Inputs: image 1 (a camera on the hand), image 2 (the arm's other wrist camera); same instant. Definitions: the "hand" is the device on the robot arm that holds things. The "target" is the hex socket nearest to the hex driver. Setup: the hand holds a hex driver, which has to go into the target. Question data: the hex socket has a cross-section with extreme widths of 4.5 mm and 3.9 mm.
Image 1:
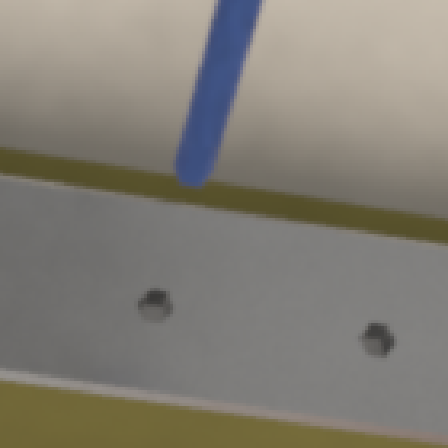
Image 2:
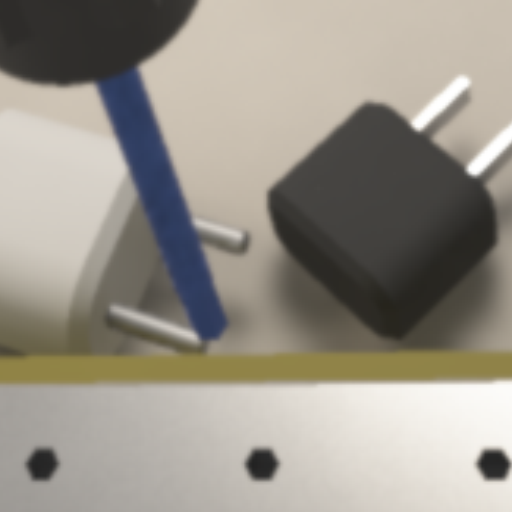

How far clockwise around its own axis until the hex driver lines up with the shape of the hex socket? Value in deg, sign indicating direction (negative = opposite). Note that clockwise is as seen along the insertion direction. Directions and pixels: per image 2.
0
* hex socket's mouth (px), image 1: (155, 306)
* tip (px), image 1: (192, 169)
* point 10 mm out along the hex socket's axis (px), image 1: (164, 274)
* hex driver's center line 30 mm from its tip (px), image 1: (230, 34)
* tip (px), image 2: (209, 325)
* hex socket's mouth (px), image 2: (261, 464)
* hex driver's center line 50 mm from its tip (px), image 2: (115, 72)
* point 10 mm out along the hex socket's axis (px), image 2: (249, 430)
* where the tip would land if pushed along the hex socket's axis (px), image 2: (261, 465)
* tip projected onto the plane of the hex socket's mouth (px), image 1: (155, 305)
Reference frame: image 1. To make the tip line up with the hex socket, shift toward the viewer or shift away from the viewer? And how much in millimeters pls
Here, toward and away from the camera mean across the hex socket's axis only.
toward, 0.1 mm
